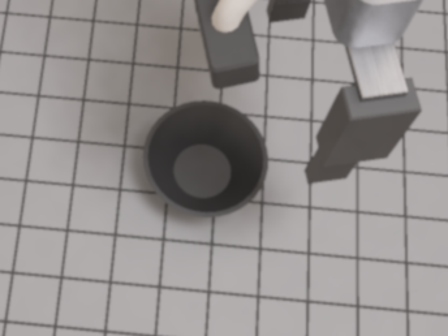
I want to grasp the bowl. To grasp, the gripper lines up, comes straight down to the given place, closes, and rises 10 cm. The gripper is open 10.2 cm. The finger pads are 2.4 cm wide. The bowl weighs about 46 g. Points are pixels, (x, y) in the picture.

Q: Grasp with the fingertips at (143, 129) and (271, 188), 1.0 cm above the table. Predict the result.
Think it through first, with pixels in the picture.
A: Way in: clear.
The fingers overlap it by 2.1 cm from their tips.
Width at the pads: 8.6 cm
Once gripped, the pads press on it head-on.
Weight: about 46 g
Center of mass: (203, 166), 0.8 cm horizontally from the middle of where it's gripped
The pads can hold that.
Answer: It's held firmly, and lifts cleanly.
